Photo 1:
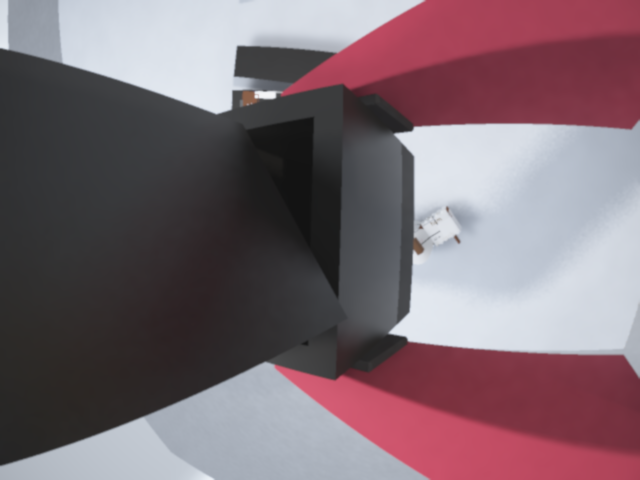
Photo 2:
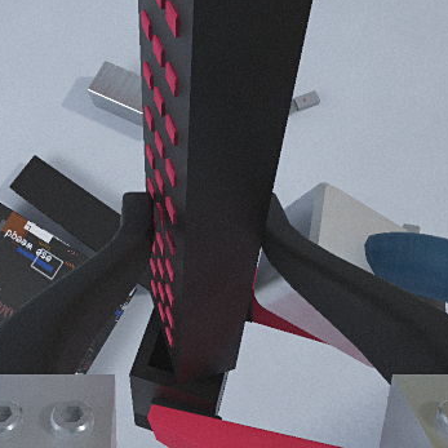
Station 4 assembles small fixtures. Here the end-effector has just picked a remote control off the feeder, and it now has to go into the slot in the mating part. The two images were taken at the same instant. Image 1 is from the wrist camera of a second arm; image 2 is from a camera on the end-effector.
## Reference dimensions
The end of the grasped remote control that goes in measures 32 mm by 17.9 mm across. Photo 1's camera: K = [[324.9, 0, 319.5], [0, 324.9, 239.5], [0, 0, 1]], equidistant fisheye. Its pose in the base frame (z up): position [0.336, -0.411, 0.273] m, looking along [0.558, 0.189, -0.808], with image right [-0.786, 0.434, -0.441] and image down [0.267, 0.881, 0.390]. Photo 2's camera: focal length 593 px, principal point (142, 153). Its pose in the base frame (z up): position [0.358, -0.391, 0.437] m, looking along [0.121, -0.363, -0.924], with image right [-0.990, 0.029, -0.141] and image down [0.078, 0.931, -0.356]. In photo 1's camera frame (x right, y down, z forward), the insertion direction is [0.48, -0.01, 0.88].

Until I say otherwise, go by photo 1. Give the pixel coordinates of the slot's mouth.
(257, 230)

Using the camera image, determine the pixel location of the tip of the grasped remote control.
(249, 244)

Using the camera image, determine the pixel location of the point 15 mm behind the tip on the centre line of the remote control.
(164, 247)

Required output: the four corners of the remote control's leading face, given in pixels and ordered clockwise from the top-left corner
(245, 135), (340, 312), (259, 355), (188, 196)

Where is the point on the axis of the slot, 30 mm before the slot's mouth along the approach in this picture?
(55, 226)

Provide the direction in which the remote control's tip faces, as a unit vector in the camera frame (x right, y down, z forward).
[0.48, -0.01, 0.88]

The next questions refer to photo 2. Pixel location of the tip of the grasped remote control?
(190, 330)

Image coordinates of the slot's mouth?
(191, 327)

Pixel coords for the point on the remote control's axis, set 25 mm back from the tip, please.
(193, 291)

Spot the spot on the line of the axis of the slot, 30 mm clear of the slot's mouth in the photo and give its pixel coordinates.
(194, 279)

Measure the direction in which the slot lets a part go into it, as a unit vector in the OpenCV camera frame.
[0.03, 0.68, 0.74]

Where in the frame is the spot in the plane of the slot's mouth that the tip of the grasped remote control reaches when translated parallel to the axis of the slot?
(190, 333)

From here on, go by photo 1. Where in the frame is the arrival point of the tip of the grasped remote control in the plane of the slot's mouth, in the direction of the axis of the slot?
(258, 244)

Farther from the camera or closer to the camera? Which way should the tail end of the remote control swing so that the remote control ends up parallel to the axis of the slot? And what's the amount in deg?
0 degrees

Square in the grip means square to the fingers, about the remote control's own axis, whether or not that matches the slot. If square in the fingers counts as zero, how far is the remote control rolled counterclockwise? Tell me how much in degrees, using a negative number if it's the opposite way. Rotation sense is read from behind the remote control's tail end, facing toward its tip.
+15

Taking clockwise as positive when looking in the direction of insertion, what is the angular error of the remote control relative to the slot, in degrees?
-34°

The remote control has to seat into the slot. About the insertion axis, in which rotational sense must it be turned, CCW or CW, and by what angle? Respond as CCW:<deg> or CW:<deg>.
CW:34

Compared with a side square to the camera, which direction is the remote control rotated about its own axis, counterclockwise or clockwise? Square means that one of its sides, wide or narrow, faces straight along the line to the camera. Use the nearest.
counterclockwise

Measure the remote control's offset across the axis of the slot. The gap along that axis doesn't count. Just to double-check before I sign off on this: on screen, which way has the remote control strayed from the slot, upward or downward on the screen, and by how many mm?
Downward, 2.2 mm

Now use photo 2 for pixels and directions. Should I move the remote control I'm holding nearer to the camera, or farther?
I should move it farther.

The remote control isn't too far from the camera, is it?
No, it isn't.
